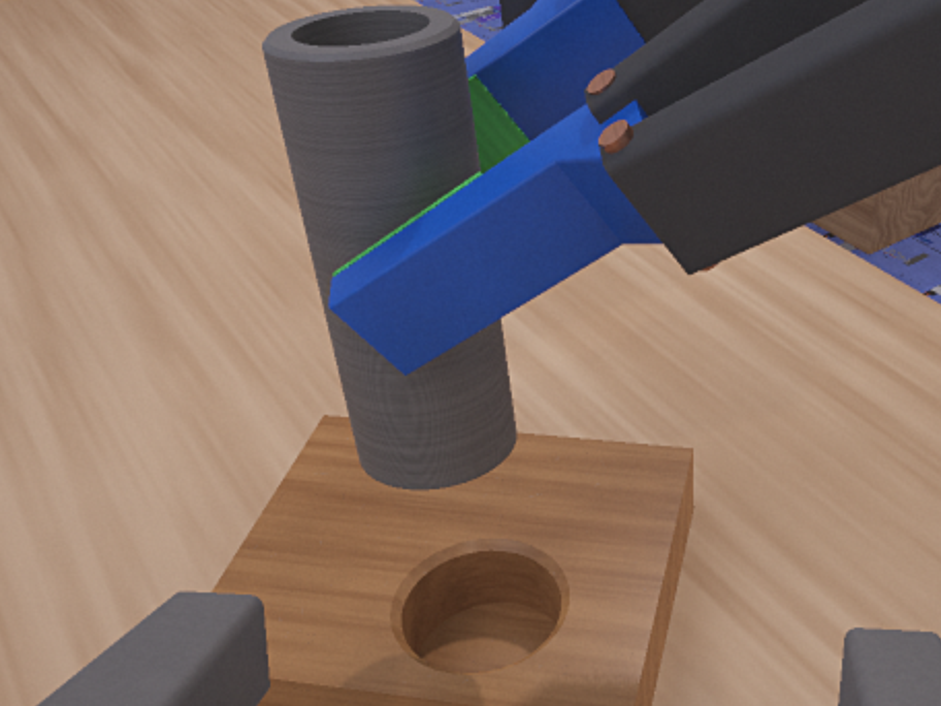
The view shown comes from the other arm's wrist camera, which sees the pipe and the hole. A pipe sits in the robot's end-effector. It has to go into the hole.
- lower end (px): [438, 442]
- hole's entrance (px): [480, 602]
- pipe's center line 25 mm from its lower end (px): [417, 328]
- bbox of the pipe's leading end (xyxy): [358, 400, 516, 490]
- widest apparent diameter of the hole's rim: 163 px
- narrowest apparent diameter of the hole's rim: 119 px
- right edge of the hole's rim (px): [559, 584]
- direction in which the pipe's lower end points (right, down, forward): [0.05, 0.83, 0.55]
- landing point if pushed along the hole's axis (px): [470, 599]
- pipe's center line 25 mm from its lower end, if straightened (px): [416, 336]
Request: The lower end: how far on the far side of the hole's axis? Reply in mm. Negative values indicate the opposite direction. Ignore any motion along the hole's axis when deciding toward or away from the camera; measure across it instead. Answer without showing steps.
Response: 1
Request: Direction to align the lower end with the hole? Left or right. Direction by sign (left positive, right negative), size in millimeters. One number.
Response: -2
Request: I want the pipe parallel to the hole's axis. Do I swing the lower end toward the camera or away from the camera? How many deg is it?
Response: away, 6°
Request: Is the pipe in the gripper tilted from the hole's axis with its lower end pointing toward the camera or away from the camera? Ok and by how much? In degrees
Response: toward, 6°
